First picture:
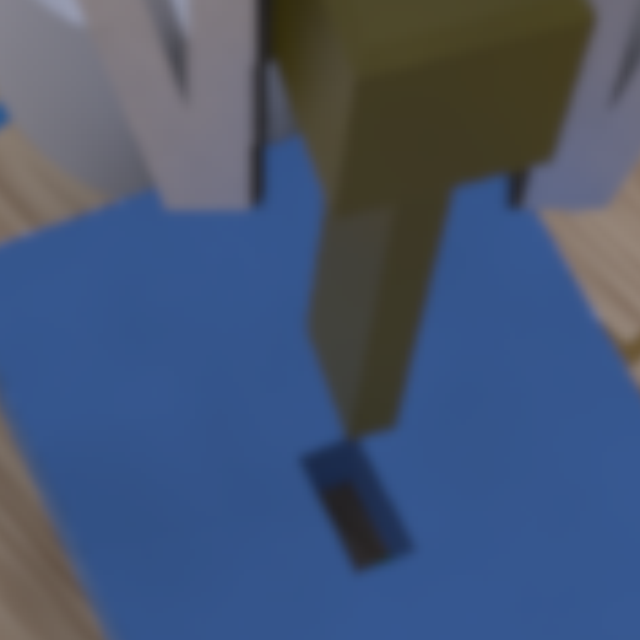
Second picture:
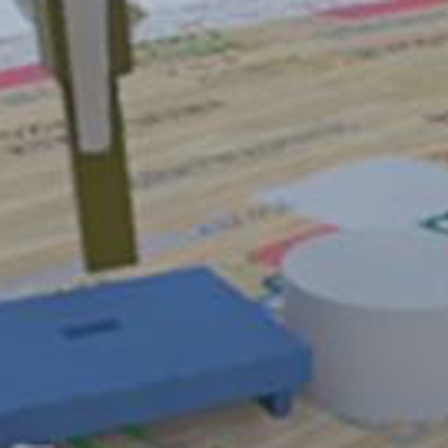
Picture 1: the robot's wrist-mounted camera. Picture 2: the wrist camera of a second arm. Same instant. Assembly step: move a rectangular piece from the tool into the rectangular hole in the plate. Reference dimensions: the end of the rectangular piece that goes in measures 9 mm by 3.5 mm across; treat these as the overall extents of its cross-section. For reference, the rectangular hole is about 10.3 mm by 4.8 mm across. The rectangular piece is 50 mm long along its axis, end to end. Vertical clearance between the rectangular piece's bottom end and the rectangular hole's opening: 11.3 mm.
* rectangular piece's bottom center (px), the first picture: (350, 378)
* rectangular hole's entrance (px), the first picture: (356, 503)
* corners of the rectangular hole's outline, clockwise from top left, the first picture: (296, 457), (356, 433), (417, 550), (356, 574)
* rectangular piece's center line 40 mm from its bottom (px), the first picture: (415, 41)
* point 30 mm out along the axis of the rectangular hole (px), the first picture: (385, 277)
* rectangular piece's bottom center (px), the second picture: (111, 266)
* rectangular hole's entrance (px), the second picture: (91, 329)
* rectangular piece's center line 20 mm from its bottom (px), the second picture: (97, 156)
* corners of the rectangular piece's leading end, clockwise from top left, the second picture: (83, 268), (133, 257), (139, 264), (88, 275)
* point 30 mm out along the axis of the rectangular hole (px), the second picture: (82, 164)
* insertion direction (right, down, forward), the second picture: [0.06, 0.93, 0.36]
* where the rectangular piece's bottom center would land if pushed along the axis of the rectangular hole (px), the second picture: (114, 326)
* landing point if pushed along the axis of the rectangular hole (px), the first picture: (341, 456)

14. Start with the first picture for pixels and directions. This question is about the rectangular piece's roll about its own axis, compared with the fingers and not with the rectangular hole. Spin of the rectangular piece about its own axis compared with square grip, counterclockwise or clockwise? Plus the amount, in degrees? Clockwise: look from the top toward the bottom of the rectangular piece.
counterclockwise, 18°

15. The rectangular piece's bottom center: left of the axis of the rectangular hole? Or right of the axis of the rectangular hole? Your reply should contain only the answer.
left

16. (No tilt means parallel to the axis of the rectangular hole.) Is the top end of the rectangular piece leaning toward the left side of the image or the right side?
Right side

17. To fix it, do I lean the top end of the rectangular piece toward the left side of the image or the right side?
Left side

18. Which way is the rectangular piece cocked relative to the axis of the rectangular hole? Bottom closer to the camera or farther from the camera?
farther

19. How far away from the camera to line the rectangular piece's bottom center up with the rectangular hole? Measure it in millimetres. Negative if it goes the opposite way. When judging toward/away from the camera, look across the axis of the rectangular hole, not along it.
-3.7

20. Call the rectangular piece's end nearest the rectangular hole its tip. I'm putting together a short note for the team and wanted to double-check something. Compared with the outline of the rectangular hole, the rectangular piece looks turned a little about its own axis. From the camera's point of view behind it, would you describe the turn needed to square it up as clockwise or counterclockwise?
Counterclockwise

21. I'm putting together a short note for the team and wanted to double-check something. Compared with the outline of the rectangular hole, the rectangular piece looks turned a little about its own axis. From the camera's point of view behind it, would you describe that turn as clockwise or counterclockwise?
Clockwise
